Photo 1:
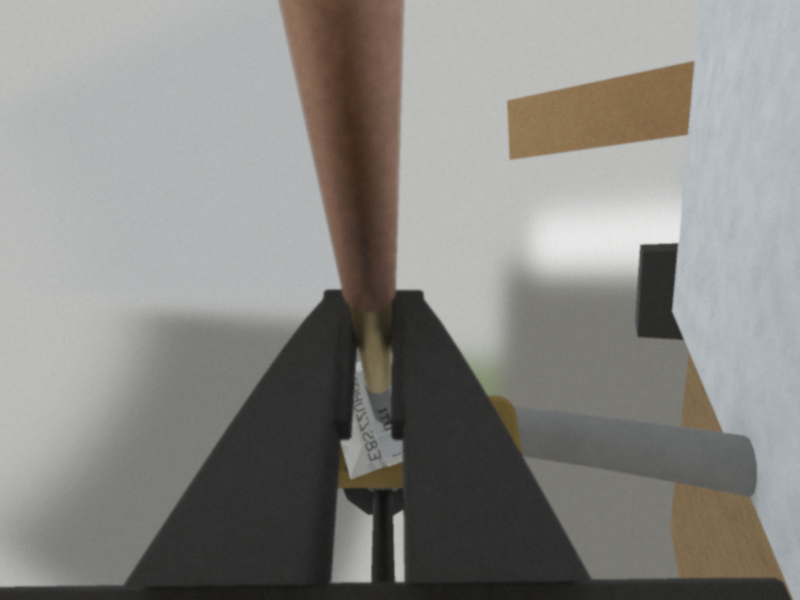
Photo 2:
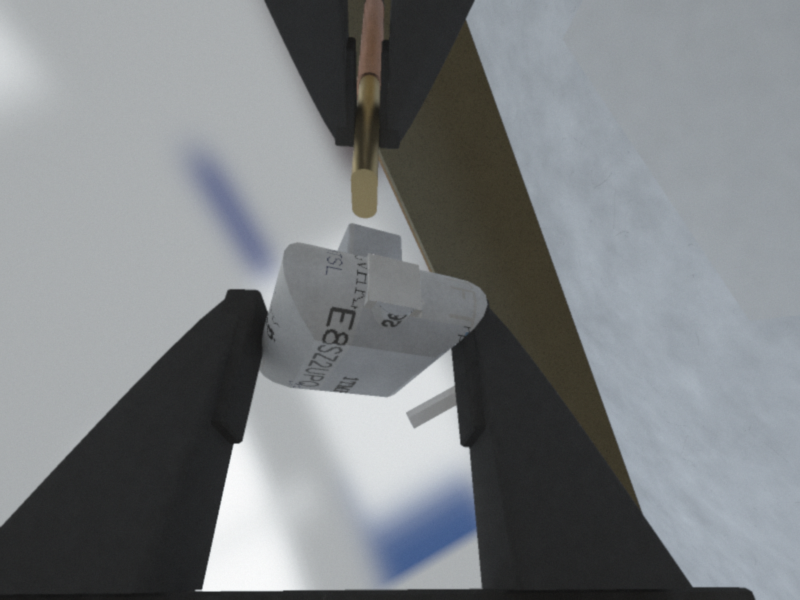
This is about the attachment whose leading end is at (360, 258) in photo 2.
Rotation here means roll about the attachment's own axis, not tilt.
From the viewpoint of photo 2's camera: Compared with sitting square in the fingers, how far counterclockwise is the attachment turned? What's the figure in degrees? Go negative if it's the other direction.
-19
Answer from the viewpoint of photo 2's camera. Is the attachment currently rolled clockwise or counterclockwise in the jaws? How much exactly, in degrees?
19 degrees clockwise
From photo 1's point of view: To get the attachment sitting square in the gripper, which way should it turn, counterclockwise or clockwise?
Clockwise
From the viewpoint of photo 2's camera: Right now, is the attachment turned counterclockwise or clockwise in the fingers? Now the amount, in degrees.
19 degrees clockwise
